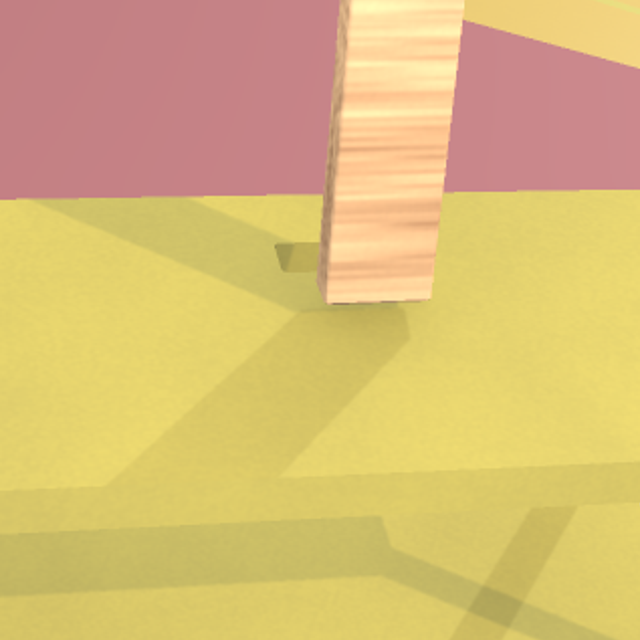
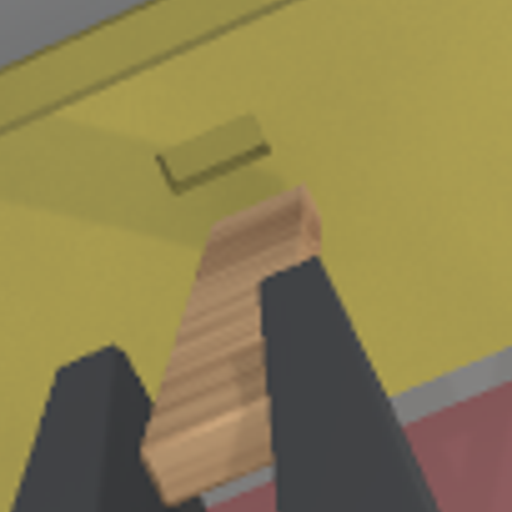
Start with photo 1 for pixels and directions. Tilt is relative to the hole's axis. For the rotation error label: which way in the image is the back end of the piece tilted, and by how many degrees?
Left, 3°
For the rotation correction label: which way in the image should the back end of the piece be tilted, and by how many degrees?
Right, 3°
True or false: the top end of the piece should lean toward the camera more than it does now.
True
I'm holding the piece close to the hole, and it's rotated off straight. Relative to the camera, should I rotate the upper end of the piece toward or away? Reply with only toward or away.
toward
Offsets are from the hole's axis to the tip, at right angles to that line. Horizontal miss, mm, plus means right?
5.1 mm
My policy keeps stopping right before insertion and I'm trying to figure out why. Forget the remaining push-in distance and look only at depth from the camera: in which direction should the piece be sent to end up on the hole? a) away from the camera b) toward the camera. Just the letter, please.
a
